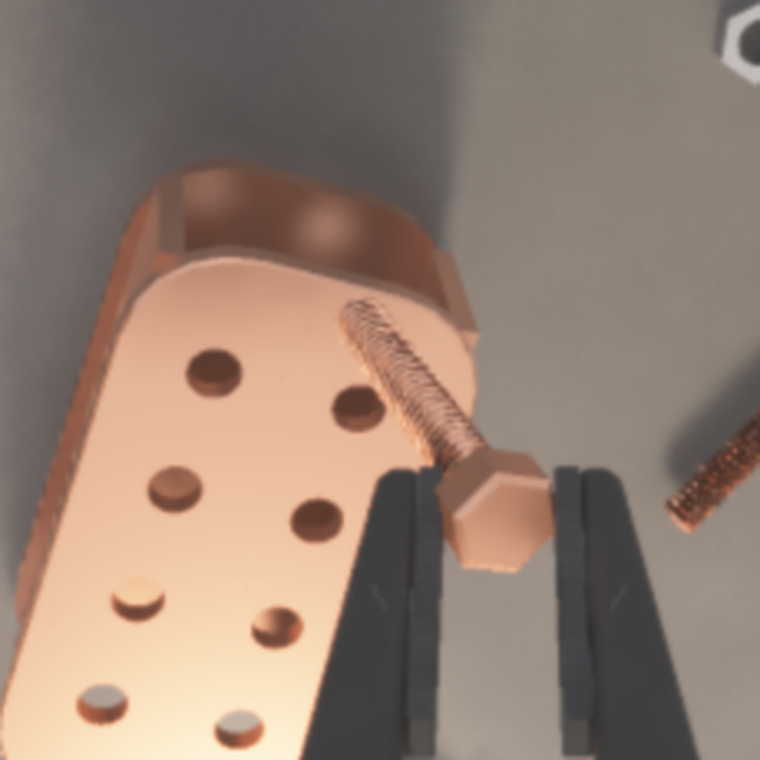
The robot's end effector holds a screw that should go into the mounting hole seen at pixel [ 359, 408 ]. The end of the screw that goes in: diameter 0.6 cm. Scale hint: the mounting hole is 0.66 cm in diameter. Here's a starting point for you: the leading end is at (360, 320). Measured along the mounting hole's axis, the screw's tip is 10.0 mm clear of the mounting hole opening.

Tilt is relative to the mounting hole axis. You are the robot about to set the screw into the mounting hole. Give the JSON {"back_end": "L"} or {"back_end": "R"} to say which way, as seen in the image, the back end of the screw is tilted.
{"back_end": "R"}

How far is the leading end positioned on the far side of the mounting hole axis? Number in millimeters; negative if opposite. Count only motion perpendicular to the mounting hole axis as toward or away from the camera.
-16.5

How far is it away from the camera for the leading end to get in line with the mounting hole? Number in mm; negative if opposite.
16.5

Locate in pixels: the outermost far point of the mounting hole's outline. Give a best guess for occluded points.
(363, 432)

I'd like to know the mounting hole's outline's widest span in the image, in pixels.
56 px

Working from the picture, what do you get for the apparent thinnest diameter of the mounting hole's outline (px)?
48 px

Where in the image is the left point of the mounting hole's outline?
(331, 414)

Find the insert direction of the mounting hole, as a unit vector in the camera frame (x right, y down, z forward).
[-0.16, -0.42, 0.89]

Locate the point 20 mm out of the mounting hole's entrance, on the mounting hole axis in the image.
(375, 500)

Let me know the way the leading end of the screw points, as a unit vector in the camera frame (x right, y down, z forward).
[-0.36, -0.38, 0.85]

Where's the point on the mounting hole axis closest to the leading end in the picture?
(366, 452)

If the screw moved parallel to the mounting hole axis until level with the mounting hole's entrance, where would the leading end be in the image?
(352, 280)

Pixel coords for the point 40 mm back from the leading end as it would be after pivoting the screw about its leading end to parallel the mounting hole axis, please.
(400, 522)
